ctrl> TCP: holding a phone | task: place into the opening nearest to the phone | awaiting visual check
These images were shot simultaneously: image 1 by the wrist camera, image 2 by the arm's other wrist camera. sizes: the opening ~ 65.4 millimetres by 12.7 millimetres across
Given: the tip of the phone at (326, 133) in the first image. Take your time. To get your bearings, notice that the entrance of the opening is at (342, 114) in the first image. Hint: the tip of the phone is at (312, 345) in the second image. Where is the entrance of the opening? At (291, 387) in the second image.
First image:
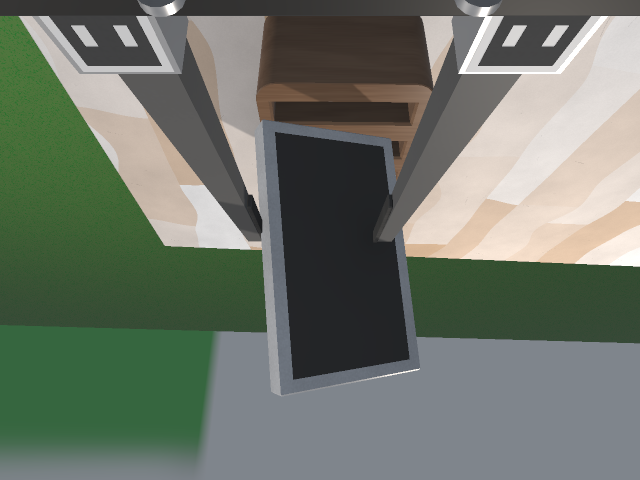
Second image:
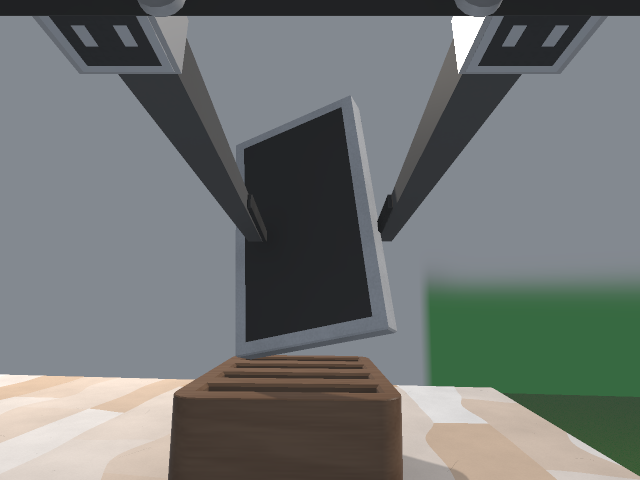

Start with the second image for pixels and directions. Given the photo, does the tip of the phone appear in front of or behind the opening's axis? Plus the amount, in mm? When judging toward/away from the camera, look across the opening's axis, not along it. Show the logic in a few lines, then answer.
The second image: leading end at (312, 345), opening at (291, 387)
The first image: leading end at (326, 133), opening at (342, 114)
Let g be the gap along the axis, d the offset away from the second image's camera, and s the offset to the right in the second image
s ≈ 7.4 mm
In the second image it looks 14.5 mm out along the axis: 0.98 g + 0.2 d = 14.5
In the first image it looks 8.0 mm out along the axis: 0.72 g + 0.69 d - 0.02 s = 8.0
Solving: g = 15.7 mm, d = -4.6 mm
Answer: 4.6 mm in front
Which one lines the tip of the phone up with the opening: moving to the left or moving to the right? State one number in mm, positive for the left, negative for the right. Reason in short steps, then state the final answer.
Leading end at (312, 345), opening at (291, 387)
Gap along the axis ≈ 15.7 mm
Pushed straight in, it lands at (311, 390)
Its miss has a component of 20.1 px to the right
Scale that way ≈ 2.71 px/mm
Offset = 20.1 / 2.71 = 7.4 mm
Answer: +7.4
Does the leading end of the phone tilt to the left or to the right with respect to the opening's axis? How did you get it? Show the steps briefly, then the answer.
Leading end at (312, 345)
50 mm back along its center line: (302, 226)
If it were straight, that would be at (313, 213)
The difference has a component of 10.6 px to the left
At about 2.46 px/mm, that's 10.6 / 2.46 = 4.3 mm
Its tail end leans asin(4.3 / 50) = 5° that way, so its leading end points to the right
Answer: Right
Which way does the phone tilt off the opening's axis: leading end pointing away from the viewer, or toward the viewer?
Toward
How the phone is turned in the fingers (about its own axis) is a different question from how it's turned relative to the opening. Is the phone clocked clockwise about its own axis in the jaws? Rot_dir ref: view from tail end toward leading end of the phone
Yes
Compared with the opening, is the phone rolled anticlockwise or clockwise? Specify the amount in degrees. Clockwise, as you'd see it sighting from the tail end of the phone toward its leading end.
26° clockwise
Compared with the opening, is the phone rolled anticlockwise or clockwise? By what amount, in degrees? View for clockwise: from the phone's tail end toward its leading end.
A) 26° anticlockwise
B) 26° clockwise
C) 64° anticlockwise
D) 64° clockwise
B
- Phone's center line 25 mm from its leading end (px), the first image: (331, 188)
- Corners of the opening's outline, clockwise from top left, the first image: (271, 103), (416, 104), (410, 124), (274, 123)
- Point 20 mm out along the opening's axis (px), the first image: (343, 148)
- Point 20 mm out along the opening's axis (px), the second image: (292, 332)
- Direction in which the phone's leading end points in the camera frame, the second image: [0.09, 0.90, -0.42]
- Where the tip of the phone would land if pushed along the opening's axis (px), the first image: (326, 107)
